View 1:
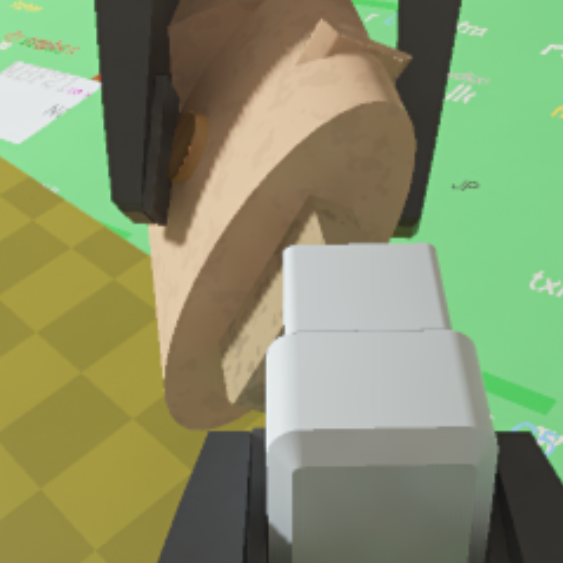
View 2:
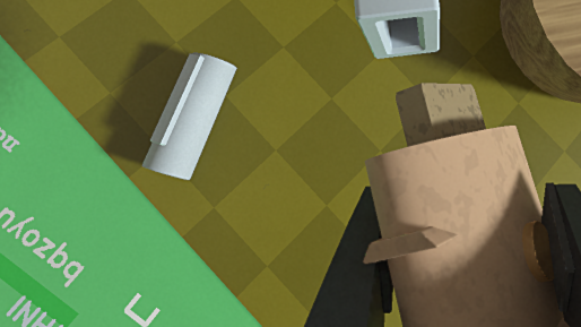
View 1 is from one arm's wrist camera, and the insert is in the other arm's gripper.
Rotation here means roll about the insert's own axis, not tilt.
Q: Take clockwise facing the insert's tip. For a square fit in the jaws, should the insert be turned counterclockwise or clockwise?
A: counterclockwise
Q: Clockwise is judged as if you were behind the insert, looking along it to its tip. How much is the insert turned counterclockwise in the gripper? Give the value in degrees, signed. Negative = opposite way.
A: 28
